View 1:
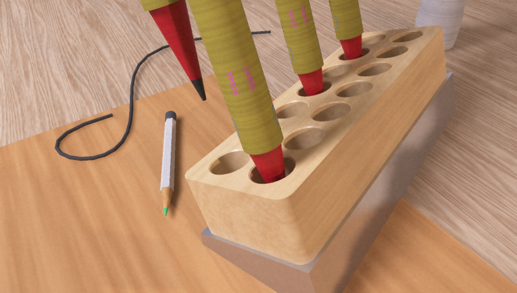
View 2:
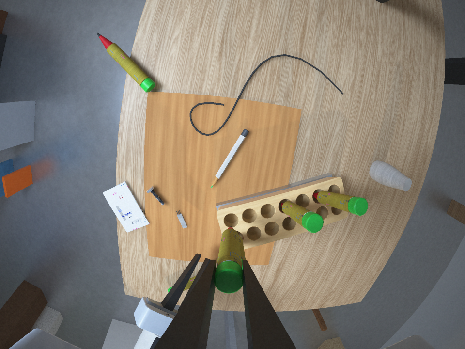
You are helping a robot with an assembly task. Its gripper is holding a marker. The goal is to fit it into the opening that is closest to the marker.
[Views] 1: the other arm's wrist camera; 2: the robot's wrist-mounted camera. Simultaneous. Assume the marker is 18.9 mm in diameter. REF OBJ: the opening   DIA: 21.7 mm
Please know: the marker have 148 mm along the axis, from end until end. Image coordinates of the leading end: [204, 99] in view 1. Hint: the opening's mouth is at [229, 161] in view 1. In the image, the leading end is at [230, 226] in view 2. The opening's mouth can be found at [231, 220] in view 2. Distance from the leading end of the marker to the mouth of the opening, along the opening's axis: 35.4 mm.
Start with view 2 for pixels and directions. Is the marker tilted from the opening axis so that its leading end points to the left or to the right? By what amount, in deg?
0.0°

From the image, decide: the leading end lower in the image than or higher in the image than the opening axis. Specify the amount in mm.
0.5 mm lower
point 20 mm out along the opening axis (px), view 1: [216, 127]
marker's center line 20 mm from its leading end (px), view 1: [188, 59]
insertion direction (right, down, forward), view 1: [0.29, 0.84, 0.46]
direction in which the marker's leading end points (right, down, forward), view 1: [0.29, 0.84, 0.46]
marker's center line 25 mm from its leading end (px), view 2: [230, 232]
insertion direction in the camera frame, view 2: [0.00, 0.00, 1.00]
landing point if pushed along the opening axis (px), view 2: [230, 221]
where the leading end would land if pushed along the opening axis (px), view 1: [229, 162]
